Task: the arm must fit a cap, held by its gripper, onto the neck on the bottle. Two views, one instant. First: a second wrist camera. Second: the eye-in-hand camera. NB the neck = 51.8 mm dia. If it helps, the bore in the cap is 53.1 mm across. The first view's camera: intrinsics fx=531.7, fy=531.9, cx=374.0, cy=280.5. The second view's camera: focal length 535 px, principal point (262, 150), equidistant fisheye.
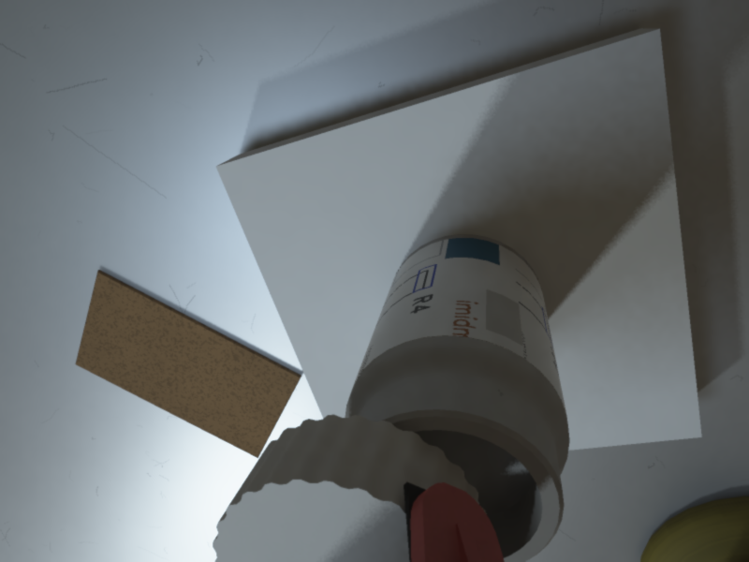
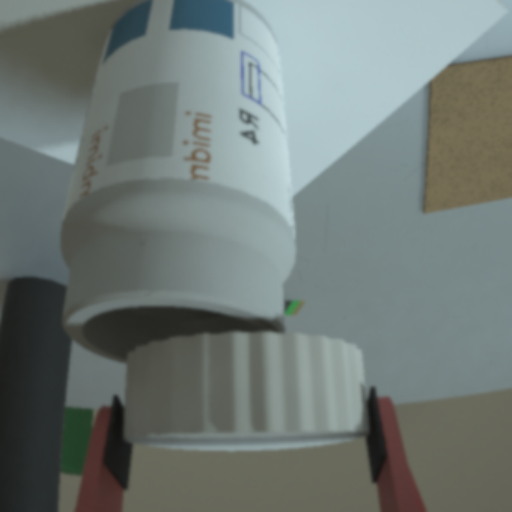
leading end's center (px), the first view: (365, 515)
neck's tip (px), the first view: (446, 502)
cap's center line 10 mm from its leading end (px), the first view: (353, 549)
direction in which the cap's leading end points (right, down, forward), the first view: [0.25, -0.38, 0.89]
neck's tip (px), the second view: (173, 341)
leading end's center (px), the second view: (244, 363)
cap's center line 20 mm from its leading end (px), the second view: (246, 442)
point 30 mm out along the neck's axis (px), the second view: (169, 469)
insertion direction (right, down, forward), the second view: [-0.04, -0.77, 0.64]
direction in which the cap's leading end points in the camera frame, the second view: [-0.03, -0.81, 0.58]
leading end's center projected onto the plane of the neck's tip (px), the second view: (244, 355)
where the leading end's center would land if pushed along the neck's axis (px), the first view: (367, 507)
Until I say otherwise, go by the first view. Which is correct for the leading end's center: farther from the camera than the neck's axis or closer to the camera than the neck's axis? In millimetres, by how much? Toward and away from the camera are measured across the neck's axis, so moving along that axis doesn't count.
farther, 8 mm
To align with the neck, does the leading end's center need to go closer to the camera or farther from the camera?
closer
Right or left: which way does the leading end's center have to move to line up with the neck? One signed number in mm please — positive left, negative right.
-18
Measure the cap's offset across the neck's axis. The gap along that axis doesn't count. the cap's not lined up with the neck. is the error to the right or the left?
to the left
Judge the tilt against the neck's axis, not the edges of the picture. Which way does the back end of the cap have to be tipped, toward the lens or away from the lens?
Away from the lens
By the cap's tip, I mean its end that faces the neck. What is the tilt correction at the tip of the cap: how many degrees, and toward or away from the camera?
2° toward the camera
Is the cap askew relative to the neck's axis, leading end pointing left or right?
right
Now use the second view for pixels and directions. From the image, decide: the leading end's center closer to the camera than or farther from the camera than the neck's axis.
farther
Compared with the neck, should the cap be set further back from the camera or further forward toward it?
Further forward
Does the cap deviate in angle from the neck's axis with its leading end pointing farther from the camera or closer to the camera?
closer
